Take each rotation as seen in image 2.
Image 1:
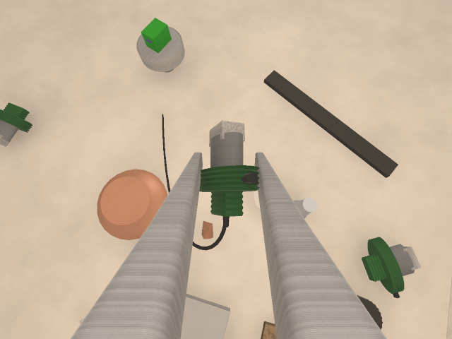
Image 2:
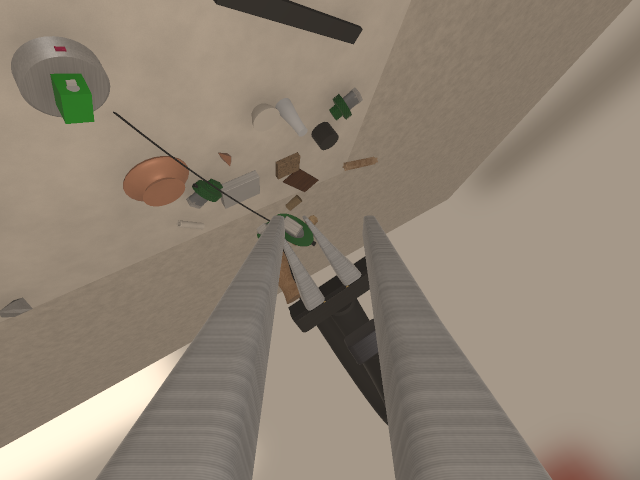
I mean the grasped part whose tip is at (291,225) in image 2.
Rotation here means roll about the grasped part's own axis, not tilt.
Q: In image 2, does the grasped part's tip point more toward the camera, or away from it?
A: Toward
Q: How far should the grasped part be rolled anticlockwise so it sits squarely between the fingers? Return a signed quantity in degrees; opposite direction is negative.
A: -23.0
